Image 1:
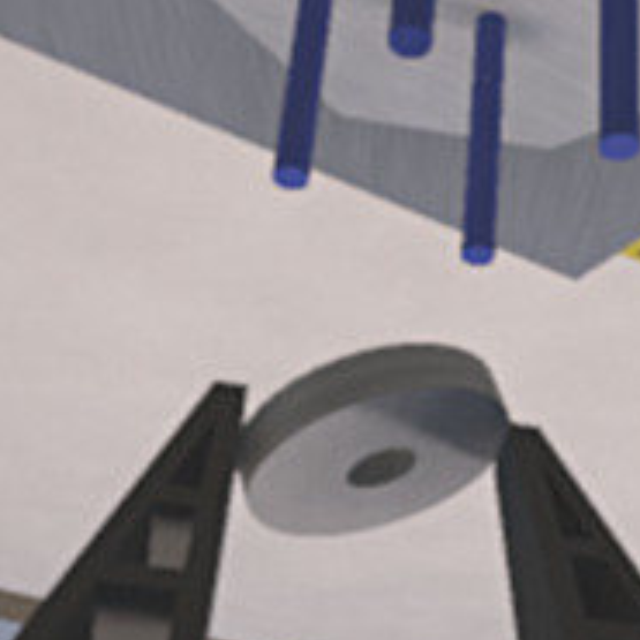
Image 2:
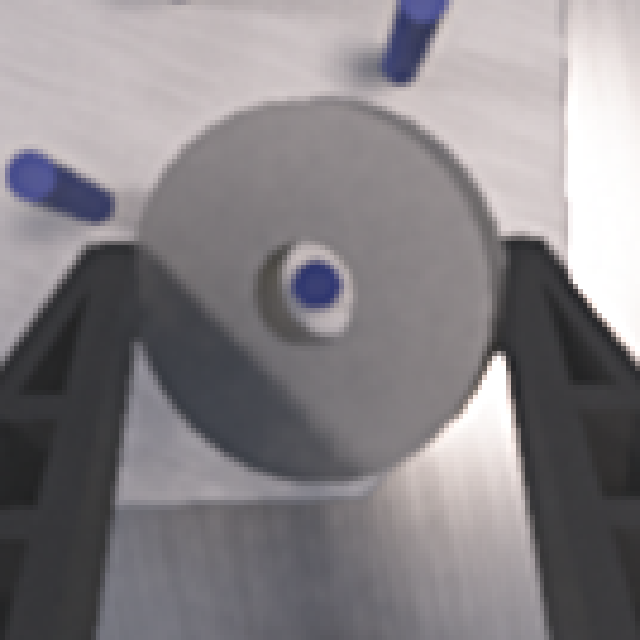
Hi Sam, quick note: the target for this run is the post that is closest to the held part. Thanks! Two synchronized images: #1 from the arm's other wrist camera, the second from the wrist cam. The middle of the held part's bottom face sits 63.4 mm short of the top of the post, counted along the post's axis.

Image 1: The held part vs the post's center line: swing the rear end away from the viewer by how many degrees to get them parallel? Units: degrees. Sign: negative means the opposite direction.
7
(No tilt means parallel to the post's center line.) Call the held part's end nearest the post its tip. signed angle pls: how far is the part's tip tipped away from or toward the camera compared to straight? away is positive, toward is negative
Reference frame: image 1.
+7°
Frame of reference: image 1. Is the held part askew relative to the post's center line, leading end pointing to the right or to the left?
left
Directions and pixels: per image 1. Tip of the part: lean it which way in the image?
Right
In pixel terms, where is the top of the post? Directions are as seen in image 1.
[410, 42]
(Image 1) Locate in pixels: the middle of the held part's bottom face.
[366, 424]
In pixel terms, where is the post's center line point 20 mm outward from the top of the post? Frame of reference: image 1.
[399, 150]
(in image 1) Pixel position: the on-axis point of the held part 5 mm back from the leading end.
[378, 457]
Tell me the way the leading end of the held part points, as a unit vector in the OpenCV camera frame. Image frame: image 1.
[-0.30, -0.83, 0.47]
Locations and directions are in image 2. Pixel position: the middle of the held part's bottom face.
[328, 284]
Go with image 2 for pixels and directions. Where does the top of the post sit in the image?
[317, 284]
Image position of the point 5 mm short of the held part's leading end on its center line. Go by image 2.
[309, 292]
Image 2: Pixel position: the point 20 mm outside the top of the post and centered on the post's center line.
[317, 282]
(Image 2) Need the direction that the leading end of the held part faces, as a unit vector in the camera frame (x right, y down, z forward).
[0.35, -0.15, 0.93]
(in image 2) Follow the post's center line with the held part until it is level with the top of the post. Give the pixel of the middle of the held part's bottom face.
[324, 290]
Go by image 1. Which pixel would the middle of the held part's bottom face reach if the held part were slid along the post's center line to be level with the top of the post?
[404, 37]
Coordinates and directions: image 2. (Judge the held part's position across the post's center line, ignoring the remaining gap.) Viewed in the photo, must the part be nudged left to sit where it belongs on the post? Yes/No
Yes
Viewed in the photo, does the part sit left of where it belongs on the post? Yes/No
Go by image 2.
No
